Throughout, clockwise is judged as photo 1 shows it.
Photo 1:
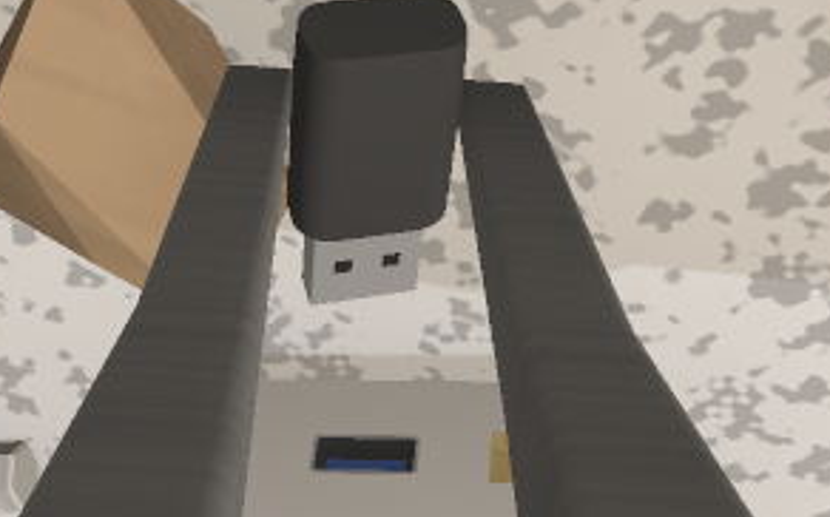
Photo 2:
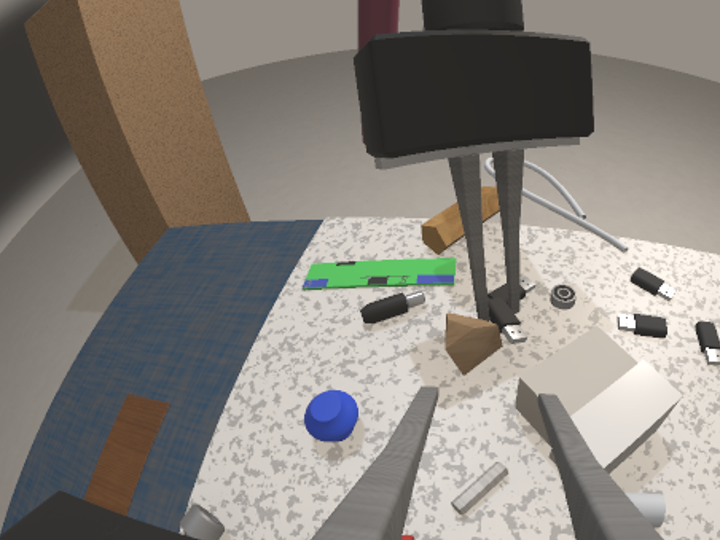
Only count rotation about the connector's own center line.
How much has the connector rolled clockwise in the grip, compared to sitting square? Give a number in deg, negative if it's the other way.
-15
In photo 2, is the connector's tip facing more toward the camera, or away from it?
toward
